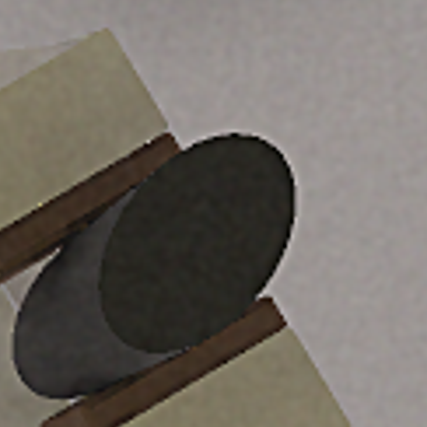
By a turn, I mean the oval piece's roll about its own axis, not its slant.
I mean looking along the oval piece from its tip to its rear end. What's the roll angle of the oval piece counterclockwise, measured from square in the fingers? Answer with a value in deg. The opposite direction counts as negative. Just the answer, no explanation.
22
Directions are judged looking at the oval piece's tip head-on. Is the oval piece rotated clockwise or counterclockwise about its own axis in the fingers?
Counterclockwise
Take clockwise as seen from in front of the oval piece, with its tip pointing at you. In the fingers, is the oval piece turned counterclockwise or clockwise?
Counterclockwise
